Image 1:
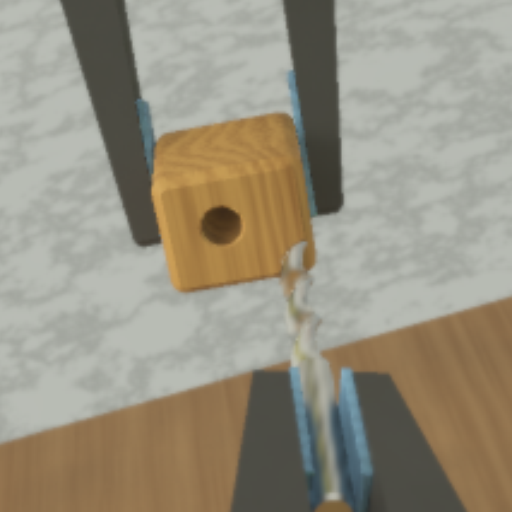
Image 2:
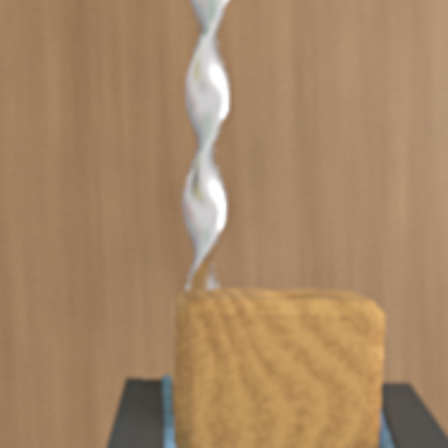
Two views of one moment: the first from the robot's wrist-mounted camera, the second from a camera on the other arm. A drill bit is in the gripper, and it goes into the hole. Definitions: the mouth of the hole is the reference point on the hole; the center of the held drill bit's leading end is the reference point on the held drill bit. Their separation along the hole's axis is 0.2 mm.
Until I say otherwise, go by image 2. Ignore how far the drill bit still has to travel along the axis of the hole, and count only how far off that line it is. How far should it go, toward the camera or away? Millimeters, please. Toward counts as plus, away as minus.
+5.0 mm
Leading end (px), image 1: (293, 252)
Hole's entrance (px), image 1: (221, 227)
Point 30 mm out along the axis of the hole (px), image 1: (225, 320)
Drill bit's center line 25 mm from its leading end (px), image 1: (305, 330)
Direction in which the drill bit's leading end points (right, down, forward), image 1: [0.00, -0.53, 0.85]
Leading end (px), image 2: (202, 288)
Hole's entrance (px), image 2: (291, 295)
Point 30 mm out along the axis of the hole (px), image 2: (302, 18)
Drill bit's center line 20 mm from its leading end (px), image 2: (206, 113)
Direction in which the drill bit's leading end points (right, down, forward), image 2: [-0.01, 0.99, 0.17]
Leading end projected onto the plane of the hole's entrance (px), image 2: (202, 289)
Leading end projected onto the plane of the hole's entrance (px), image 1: (293, 252)
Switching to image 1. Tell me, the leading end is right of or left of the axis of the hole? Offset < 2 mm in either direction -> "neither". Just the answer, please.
Right
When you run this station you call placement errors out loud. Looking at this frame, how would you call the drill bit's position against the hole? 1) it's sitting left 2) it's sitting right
2
